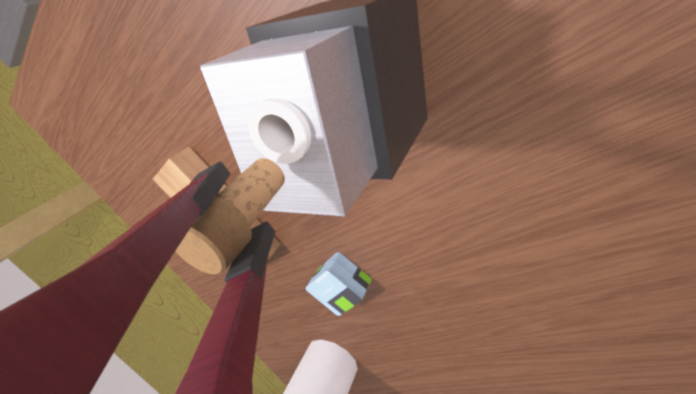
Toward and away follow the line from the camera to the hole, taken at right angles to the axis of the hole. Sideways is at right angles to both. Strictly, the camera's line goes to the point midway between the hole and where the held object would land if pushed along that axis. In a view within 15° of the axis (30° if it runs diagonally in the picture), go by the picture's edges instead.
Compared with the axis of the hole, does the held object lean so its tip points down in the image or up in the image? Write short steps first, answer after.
Tip at (269, 173)
30 mm back along its center line: (223, 221)
If it were straight, that would be at (223, 214)
The difference has a component of 5.2 px down in the image
At about 2.88 px/mm, that's 5.2 / 2.88 = 1.8 mm
Its tail end leans asin(1.8 / 30) = 3° that way, so its tip points up in the image
=> Up
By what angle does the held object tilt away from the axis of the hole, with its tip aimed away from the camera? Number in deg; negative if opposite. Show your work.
Tip at (269, 173)
30 mm back along its center line: (223, 221)
If it were straight, that would be at (223, 214)
The difference has a component of 4.6 px farther from the camera
At about 1.69 px/mm, that's 4.6 / 1.69 = 2.7 mm
Its tail end leans asin(2.7 / 30) = 5° that way, so its tip points closer to the camera
=> -5
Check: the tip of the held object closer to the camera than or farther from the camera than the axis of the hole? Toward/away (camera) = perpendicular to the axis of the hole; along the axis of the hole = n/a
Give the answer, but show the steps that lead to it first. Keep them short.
Tip at (269, 173), hole at (276, 134)
Gap along the axis ≈ 8.7 mm
Pushed straight in, it lands at (280, 163)
Its miss has a component of 15.5 px farther from the camera
Scale that way ≈ 1.77 px/mm
Offset = 15.5 / 1.77 = 8.8 mm
=> Farther
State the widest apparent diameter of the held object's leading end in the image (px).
36 px
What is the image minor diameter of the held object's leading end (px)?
22 px
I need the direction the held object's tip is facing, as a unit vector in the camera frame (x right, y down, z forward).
[0.40, -0.61, 0.68]
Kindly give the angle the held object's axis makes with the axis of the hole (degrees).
6°
